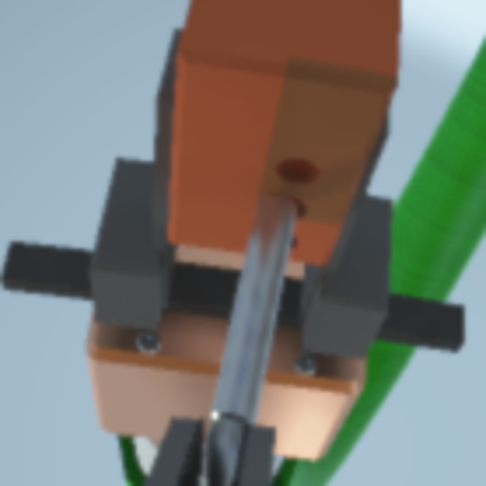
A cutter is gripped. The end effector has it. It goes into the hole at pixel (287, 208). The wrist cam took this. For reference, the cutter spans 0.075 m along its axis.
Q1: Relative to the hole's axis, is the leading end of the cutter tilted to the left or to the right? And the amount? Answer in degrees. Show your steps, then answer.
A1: Leading end at (278, 203)
30 mm back along its center line: (237, 397)
If it were straight, that would be at (254, 398)
The difference has a component of 17.0 px to the left
At about 7.71 px/mm, that's 17.0 / 7.71 = 2.2 mm
Its tail end leans asin(2.2 / 30) = 4° that way, so its leading end points to the right
Answer: Right, 4°
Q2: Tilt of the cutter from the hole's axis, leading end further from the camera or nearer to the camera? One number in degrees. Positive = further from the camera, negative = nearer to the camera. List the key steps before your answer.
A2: Leading end at (278, 203)
30 mm back along its center line: (237, 397)
If it were straight, that would be at (254, 398)
The difference has a component of 1.8 px further from the camera
At about 2.64 px/mm, that's 1.8 / 2.64 = 0.7 mm
Its tail end leans asin(0.7 / 30) = 1° that way, so its leading end points nearer to the camera
Answer: -1
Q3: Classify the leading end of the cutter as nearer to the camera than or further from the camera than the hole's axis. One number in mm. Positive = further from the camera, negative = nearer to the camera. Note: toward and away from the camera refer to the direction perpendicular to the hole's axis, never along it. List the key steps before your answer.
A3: Leading end at (278, 203), hole at (287, 208)
Gap along the axis ≈ 1.3 mm
Pushed straight in, it lands at (279, 195)
Its miss has a component of 11.7 px nearer to the camera
Scale that way ≈ 3.72 px/mm
Offset = 11.7 / 3.72 = 3.1 mm
Answer: -3.1
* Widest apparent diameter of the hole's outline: 42 px
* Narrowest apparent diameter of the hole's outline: 22 px
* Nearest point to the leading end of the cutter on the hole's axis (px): (286, 216)
